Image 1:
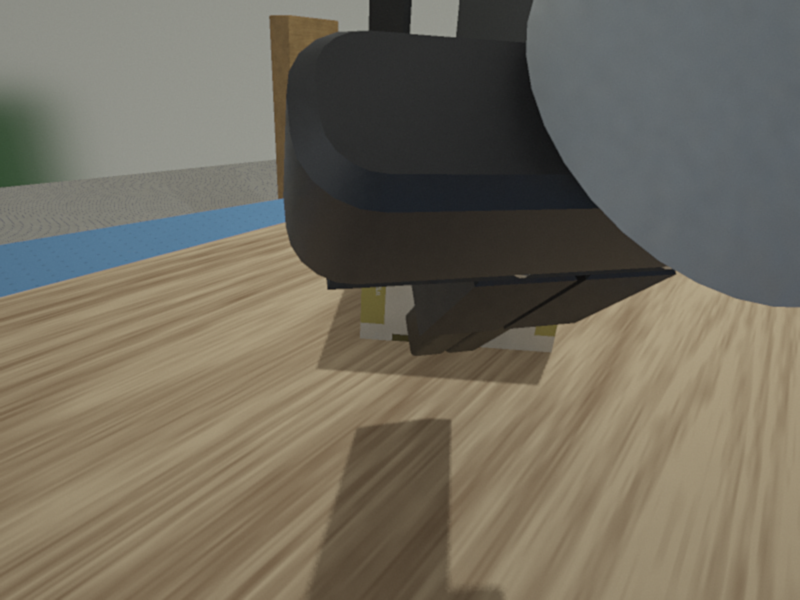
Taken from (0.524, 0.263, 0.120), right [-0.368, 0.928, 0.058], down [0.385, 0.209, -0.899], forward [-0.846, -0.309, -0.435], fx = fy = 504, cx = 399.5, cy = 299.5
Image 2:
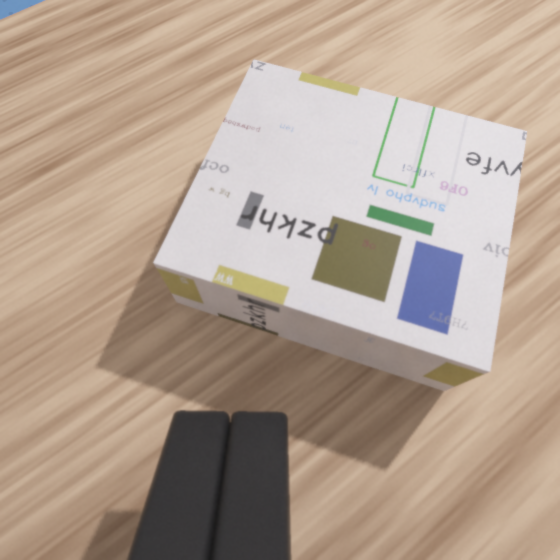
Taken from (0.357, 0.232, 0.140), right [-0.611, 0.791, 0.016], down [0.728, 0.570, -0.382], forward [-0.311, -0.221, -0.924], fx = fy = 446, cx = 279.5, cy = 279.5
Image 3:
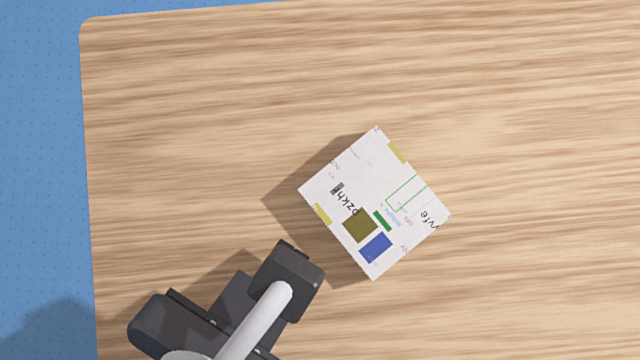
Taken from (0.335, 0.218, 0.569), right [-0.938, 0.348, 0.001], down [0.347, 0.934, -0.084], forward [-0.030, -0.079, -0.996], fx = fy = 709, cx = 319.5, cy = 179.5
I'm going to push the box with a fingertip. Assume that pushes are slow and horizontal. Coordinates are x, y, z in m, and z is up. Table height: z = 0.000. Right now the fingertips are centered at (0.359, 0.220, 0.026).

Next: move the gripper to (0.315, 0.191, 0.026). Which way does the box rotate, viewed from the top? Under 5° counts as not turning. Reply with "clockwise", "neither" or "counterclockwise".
clockwise

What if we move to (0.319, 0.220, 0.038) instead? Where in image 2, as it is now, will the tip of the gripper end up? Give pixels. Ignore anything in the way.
(331, 299)

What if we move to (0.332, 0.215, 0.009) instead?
(281, 354)

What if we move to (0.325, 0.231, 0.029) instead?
(347, 354)

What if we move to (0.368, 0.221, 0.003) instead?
(217, 473)

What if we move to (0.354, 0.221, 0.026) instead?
(244, 426)

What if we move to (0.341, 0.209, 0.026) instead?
(242, 352)
